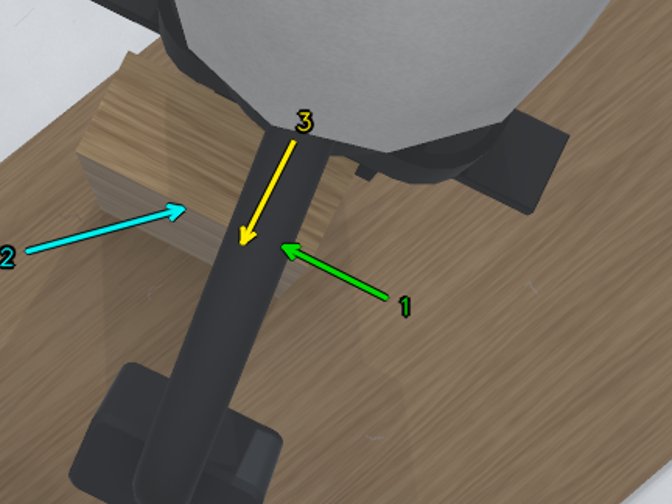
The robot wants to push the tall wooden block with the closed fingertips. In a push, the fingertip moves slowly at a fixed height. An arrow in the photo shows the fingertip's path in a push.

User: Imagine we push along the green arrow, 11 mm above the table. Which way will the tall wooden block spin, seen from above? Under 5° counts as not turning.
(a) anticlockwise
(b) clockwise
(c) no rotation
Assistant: c
